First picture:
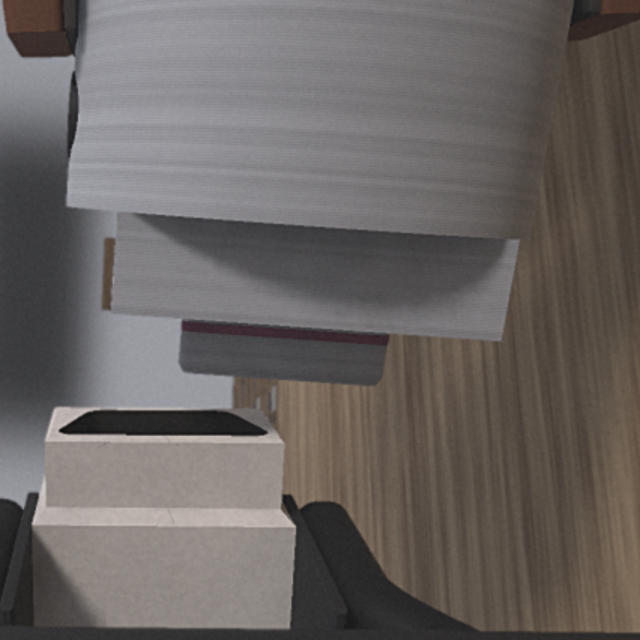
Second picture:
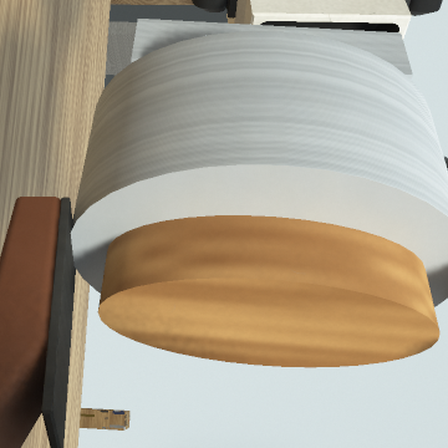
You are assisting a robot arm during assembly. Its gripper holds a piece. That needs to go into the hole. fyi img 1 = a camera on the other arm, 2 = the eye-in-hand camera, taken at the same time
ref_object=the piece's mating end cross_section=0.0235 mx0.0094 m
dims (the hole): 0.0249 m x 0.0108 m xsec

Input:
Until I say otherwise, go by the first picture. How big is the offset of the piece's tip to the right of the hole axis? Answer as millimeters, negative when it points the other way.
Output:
13.2
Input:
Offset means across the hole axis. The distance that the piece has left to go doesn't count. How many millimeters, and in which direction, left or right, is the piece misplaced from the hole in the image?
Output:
13.2 mm, right
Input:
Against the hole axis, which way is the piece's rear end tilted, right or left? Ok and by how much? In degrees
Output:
4° right
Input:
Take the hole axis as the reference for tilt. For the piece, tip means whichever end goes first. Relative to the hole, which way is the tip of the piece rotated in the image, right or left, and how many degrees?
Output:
Left, 4 degrees
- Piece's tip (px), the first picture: (272, 371)
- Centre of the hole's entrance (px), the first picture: (161, 422)
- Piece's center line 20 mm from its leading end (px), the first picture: (292, 200)
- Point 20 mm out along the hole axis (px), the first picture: (164, 259)
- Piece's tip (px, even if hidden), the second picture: (255, 63)
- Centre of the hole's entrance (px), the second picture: (324, 47)
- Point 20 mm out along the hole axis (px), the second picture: (343, 121)
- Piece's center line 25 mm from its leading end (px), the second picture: (259, 165)
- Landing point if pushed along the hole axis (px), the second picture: (252, 39)
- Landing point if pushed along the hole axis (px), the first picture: (269, 426)
